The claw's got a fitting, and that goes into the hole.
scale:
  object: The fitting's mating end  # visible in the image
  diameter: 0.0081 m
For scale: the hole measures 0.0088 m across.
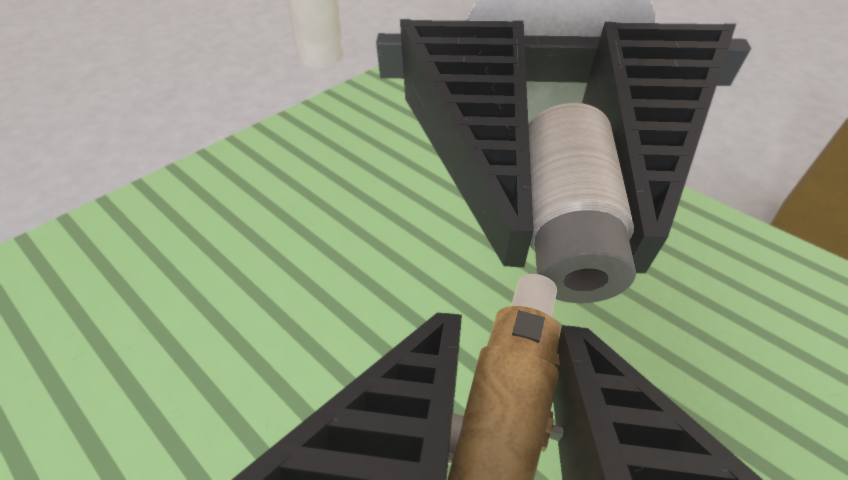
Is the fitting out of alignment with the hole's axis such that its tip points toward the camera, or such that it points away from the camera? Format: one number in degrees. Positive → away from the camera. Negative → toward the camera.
4.9

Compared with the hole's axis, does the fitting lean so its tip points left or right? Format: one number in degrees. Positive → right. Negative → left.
14.0

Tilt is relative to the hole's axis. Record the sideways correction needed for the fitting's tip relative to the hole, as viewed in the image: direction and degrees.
Left, 14.0°

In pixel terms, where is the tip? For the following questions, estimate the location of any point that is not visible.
[537, 285]

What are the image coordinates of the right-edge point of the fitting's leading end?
[556, 287]

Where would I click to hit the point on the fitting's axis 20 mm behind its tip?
[516, 372]

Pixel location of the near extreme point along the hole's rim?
[585, 269]

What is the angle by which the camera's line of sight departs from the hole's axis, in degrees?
58.1

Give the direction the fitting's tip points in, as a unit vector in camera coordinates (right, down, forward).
[0.33, -0.75, 0.57]

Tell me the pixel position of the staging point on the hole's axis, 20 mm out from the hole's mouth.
[598, 373]

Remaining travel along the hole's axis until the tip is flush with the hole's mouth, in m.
0.0013 m

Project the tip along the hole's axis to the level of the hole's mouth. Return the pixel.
[537, 279]
